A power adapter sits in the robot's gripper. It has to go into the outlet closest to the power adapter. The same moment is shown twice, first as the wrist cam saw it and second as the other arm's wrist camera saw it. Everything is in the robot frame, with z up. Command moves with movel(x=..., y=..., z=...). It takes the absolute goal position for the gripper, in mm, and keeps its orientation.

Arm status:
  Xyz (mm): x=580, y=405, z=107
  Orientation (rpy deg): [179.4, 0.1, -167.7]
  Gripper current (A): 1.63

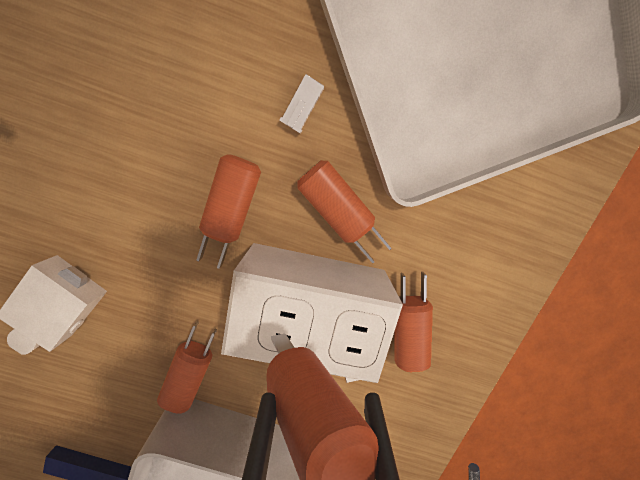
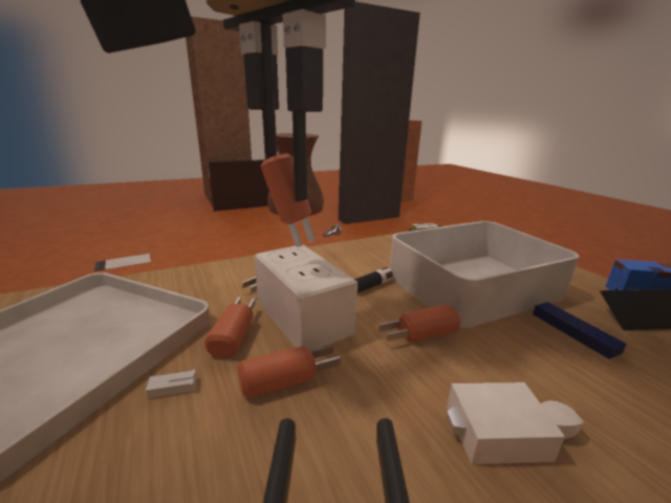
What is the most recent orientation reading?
[179.4, 0.1, -167.7]

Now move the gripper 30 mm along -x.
movel(x=550, y=405, z=107)
